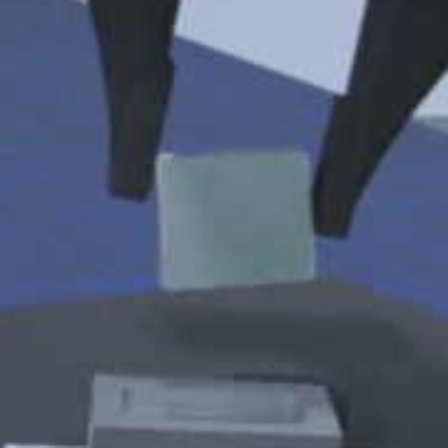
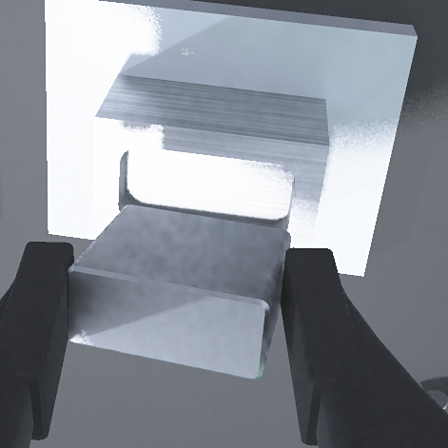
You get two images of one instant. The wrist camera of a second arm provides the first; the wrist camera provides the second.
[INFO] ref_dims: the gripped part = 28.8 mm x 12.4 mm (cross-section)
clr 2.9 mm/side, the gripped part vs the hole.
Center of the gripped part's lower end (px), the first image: [237, 282]
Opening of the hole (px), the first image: [215, 404]
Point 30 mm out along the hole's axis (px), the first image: [231, 254]
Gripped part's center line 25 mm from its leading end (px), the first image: [229, 152]
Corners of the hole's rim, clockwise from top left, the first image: [122, 384], [301, 393], [311, 425], [122, 417]
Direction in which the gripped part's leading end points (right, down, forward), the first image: [0.04, 1.00, 0.08]
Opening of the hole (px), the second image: [204, 195]
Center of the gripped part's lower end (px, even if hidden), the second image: [203, 249]
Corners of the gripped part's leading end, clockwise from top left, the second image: [127, 205], [288, 232], [281, 293], [124, 265]
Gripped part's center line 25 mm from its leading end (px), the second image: [162, 323]
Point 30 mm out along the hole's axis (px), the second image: [185, 290]
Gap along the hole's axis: 23 mm
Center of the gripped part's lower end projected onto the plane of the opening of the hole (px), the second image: [216, 179]
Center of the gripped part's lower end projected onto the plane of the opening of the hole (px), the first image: [225, 398]

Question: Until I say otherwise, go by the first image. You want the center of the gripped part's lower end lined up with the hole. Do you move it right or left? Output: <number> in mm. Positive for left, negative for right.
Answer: 2

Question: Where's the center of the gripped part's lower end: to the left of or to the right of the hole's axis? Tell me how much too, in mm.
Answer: Right, 2 mm

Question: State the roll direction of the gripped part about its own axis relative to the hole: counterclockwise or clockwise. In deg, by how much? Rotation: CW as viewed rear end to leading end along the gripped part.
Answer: Counterclockwise, 2 deg

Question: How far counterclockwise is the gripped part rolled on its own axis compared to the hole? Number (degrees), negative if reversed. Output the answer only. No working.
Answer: 2

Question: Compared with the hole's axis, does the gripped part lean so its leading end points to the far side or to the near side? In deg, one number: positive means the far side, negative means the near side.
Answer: -9

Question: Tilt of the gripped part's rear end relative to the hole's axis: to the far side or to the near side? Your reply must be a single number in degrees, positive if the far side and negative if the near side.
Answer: 9

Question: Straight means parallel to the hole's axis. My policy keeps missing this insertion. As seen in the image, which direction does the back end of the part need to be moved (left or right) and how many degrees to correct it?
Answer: Right, 9 degrees

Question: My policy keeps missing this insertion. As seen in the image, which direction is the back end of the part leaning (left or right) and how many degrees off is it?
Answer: Left, 9 degrees

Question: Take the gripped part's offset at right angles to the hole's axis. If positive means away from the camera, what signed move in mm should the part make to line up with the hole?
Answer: -4 mm

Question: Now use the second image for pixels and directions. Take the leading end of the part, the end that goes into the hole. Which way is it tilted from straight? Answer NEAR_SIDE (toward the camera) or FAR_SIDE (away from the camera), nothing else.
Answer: FAR_SIDE

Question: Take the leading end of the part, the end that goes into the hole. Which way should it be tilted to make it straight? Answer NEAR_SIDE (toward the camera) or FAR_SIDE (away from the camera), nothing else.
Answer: NEAR_SIDE

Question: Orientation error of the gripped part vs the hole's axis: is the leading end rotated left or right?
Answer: Right
